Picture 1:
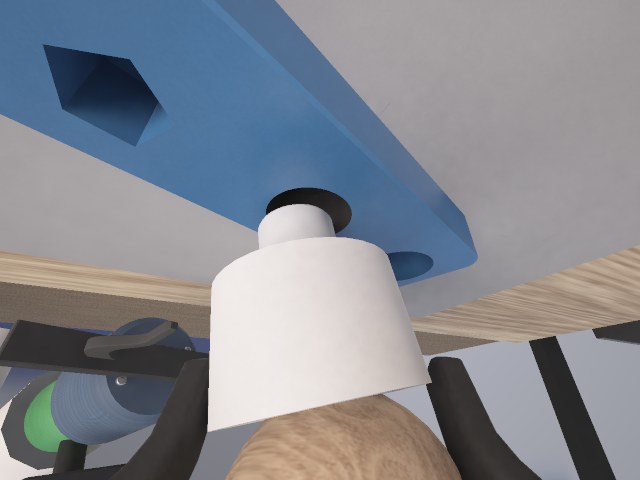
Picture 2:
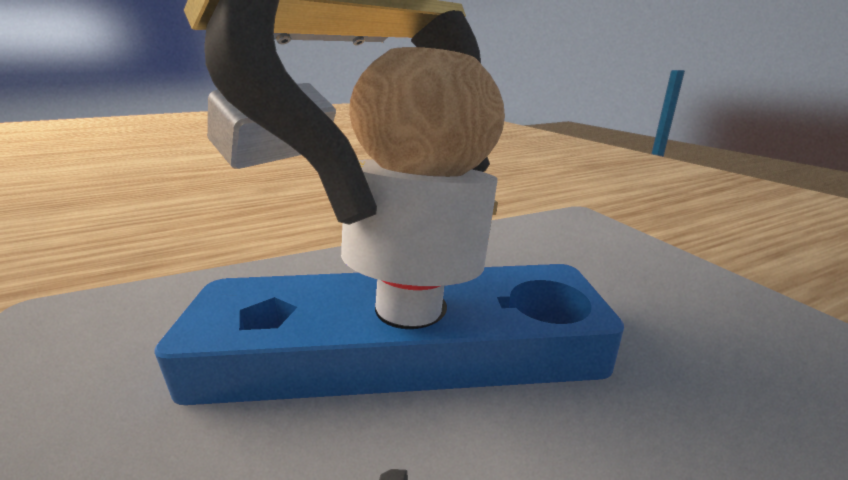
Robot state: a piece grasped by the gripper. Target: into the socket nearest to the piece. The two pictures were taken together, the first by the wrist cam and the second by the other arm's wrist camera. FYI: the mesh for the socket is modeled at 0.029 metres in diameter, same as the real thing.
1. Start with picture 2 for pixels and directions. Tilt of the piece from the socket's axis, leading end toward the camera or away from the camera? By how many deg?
8 degrees toward

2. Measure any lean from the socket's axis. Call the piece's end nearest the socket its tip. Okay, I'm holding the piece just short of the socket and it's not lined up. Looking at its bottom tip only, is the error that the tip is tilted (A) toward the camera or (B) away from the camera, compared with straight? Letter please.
A

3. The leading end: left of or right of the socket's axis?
left

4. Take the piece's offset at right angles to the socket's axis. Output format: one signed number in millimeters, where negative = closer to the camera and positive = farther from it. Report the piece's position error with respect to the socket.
-6

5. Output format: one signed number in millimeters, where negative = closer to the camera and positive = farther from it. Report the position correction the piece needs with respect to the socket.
6

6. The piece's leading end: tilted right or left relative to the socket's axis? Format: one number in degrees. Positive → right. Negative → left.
-7

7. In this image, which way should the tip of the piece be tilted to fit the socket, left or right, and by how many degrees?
Right, 7 degrees

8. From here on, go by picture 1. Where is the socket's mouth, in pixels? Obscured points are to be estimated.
(309, 216)

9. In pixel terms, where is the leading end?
(295, 226)

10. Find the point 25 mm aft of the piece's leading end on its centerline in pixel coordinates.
(306, 294)

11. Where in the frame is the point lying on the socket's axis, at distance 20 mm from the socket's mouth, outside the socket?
(307, 269)

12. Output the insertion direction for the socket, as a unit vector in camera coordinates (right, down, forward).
[-0.01, -0.86, 0.51]

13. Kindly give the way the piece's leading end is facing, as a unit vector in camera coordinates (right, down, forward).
[-0.19, -0.84, 0.51]

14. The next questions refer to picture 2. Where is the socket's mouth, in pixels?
(411, 306)

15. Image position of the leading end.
(408, 310)

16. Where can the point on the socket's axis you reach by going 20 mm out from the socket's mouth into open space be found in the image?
(409, 263)

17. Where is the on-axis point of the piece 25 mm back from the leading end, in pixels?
(414, 249)

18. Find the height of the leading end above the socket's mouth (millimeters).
2

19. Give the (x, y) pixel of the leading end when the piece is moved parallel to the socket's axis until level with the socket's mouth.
(408, 315)

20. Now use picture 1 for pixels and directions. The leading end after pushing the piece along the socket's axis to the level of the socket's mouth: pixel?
(295, 221)

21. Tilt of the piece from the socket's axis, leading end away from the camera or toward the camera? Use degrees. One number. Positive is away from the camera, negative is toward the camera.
2

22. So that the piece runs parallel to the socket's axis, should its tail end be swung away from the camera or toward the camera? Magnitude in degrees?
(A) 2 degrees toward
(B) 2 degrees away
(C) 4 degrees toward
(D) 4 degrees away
B
